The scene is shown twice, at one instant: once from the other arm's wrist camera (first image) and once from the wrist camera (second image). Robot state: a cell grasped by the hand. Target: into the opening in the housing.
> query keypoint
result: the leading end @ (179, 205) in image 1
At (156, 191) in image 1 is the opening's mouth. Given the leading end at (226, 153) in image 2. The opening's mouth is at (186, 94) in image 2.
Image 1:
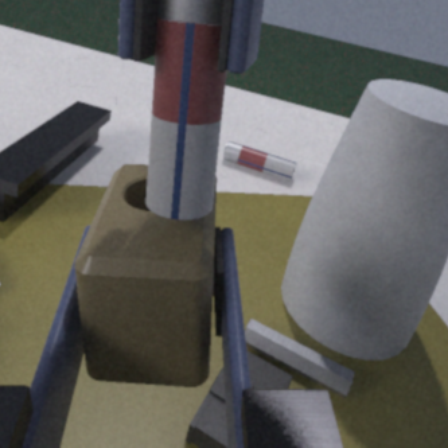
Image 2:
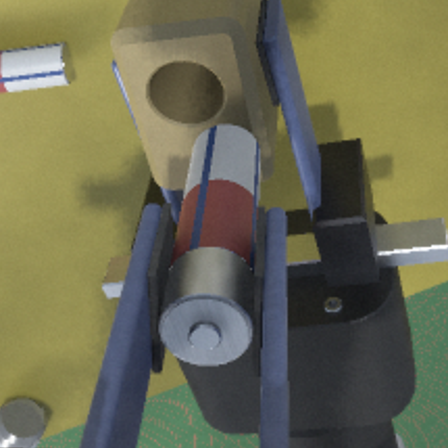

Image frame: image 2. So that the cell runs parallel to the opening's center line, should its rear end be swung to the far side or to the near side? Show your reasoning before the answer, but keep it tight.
Leading end at (226, 153)
50 mm back along its center line: (205, 332)
If it were straight, that would be at (193, 363)
The difference has a component of 30.1 px to the near side
At about 4.17 px/mm, that's 30.1 / 4.17 = 7.2 mm
Its rear end leans asin(7.2 / 50) = 8° that way, so its leading end points to the far side
Answer: far side

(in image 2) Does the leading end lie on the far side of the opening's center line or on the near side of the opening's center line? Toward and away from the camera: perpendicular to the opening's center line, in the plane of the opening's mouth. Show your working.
Image 2: leading end at (226, 153), opening at (186, 94)
Image 1: leading end at (179, 205), opening at (156, 191)
Let g be the gap along the axis, d the offset away from image 2's camera, and s the offset to the right in image 2
s ≈ 10.8 mm
In image 2 it looks 9.7 mm out along the axis: 0.6 g + 0.8 d - 0.05 s = 9.7
In image 1 it looks -3.1 mm out along the axis: 0.85 g - 0.45 d - 0.26 s = -3.1
Solving: g = 4.6 mm, d = 9.3 mm
Answer: far side

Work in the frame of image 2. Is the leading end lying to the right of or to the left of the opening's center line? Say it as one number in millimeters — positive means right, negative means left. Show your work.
Leading end at (226, 153), opening at (186, 94)
Gap along the axis ≈ 4.6 mm
Pushed straight in, it lands at (229, 139)
Its miss has a component of 51.0 px right
Scale that way ≈ 4.74 px/mm
Offset = 51.0 / 4.74 = 10.8 mm
Answer: 10.8

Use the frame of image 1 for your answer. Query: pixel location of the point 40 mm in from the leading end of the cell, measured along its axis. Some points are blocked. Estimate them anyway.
(195, 15)

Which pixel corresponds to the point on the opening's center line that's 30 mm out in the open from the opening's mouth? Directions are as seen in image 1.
(154, 73)

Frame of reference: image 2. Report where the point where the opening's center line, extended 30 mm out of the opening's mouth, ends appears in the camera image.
(160, 195)

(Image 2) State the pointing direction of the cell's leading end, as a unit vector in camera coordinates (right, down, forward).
[0.02, -0.41, 0.91]

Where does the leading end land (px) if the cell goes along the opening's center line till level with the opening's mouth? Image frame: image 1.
(179, 223)

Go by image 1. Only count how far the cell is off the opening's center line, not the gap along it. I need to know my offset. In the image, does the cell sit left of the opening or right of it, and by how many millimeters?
Right of it, 5.1 mm

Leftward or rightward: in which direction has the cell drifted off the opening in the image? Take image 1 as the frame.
Rightward
